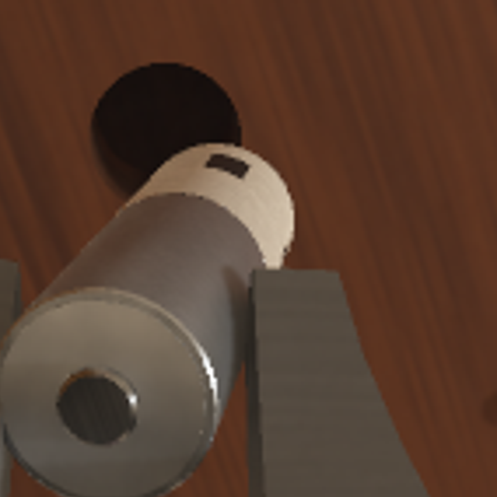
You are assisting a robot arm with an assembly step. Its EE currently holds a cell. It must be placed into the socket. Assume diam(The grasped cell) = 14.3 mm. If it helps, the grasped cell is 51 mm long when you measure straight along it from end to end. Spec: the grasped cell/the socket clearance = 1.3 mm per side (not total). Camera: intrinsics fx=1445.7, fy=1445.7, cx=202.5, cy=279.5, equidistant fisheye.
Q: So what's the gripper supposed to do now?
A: Swing the cell's rear end 11 degrees right, pivoting on its leading end. Move the cell 4.6 mm left and 3.3 mm up in the image. Then guide it straight in.
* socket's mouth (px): (165, 138)
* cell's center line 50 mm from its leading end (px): (100, 402)
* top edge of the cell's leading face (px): (218, 143)
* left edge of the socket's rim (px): (88, 139)
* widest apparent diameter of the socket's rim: 152 px
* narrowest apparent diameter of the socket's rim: 149 px
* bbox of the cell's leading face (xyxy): [143, 143, 294, 291]
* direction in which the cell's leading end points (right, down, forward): [0.15, -0.26, 0.95]
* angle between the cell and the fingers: 35 degrees
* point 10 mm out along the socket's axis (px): (166, 153)
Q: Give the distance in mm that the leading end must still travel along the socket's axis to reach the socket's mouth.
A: Unclear from nearly end-on: probably 20 to 37 mm. A side view would settle it.
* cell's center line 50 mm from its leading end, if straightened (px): (257, 398)
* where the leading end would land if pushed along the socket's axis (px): (206, 167)
